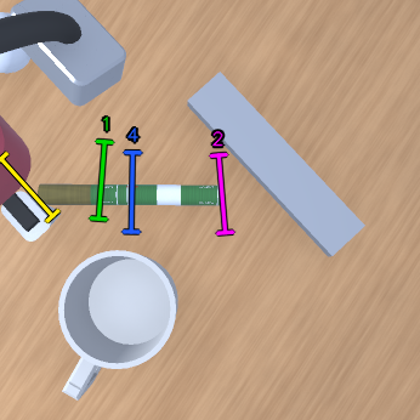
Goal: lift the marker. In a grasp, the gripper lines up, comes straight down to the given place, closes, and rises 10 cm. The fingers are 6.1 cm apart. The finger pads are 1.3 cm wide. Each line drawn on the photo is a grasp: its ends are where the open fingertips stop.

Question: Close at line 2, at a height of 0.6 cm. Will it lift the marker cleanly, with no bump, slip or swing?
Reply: Yes.
